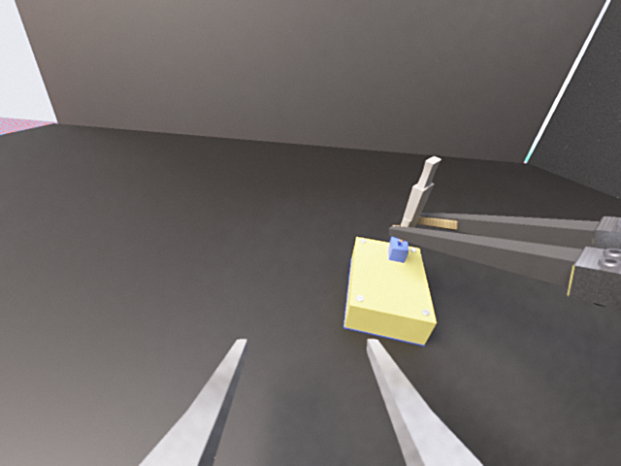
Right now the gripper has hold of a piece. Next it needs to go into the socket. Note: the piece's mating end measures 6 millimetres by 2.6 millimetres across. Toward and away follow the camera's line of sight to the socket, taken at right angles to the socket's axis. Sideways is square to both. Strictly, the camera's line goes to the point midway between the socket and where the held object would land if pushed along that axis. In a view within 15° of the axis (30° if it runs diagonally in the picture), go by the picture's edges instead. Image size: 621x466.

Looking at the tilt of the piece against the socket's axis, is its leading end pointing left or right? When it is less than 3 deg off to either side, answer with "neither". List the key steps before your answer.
Leading end at (402, 240)
50 mm back along its center line: (428, 174)
If it were straight, that would be at (427, 171)
The difference has a component of 2.1 px right
At about 1.83 px/mm, that's 2.1 / 1.83 = 1.1 mm
Its back end leans asin(1.1 / 50) = 1° that way, so its leading end points left
=> neither

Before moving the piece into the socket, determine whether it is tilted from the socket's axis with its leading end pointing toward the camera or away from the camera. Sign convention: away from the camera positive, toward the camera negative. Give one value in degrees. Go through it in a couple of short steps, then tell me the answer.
Leading end at (402, 240)
50 mm back along its center line: (428, 174)
If it were straight, that would be at (427, 171)
The difference has a component of 2.5 px toward the camera
At about 0.56 px/mm, that's 2.5 / 0.56 = 4.5 mm
Its back end leans asin(4.5 / 50) = 5° that way, so its leading end points away from the camera
=> 5

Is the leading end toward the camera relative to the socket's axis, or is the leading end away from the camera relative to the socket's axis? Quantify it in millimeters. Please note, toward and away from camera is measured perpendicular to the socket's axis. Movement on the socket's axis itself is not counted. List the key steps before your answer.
Leading end at (402, 240), socket at (400, 243)
Gap along the axis ≈ 8.9 mm
Pushed straight in, it lands at (399, 250)
Its miss has a component of 6.5 px toward the camera
Scale that way ≈ 0.75 px/mm
Offset = 6.5 / 0.75 = 8.7 mm
=> toward, 8.7 mm

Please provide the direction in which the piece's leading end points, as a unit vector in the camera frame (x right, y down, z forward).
[-0.05, 0.75, 0.65]

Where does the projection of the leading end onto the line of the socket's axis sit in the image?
(403, 233)

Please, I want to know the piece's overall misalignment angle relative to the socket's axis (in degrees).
5 deg
